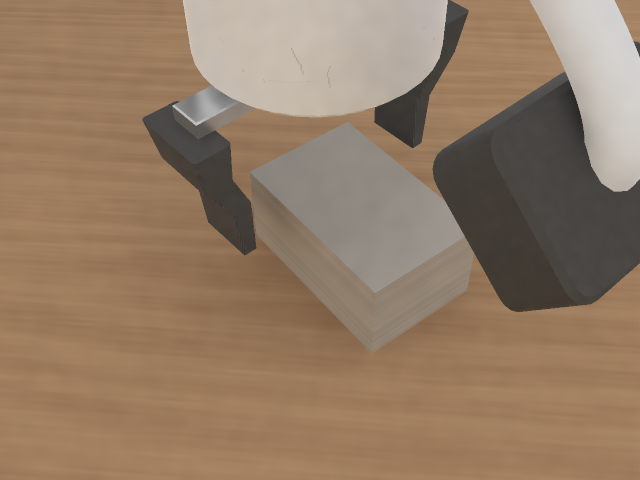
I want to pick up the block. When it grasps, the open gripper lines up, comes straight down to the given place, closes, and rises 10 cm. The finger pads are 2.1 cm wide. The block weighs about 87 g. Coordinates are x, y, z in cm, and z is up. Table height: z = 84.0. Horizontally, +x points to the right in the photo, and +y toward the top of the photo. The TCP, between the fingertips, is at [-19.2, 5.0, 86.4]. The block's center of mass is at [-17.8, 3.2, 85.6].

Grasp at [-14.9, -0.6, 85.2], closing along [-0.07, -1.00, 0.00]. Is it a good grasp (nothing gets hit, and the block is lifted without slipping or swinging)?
No
